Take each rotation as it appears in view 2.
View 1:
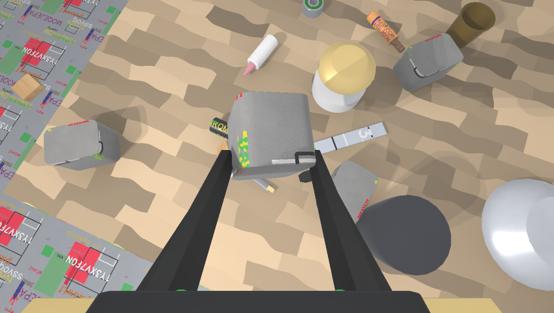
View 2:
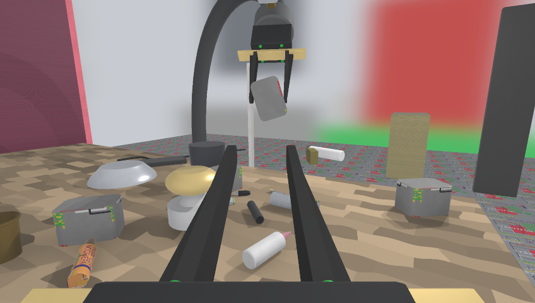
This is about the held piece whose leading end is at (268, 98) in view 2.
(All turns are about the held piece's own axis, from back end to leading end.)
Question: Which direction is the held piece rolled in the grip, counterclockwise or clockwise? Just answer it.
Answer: counterclockwise
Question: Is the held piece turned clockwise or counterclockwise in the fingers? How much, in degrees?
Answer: counterclockwise, 17 deg
